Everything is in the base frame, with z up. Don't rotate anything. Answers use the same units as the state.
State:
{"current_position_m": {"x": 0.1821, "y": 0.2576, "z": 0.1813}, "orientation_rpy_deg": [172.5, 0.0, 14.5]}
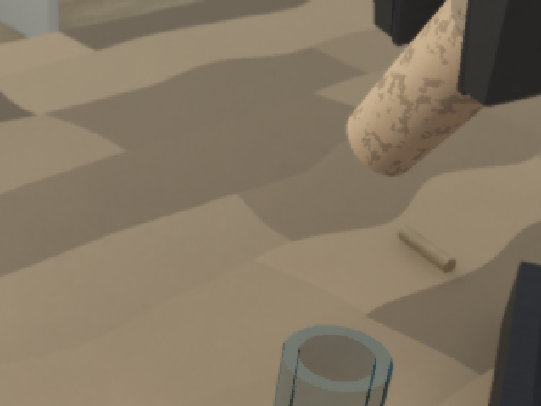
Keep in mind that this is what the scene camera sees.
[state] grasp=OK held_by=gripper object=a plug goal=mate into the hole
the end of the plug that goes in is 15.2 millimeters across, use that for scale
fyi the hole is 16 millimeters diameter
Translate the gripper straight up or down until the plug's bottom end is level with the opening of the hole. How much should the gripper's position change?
{"x": 0.0000, "y": 0.0000, "z": -0.0468}
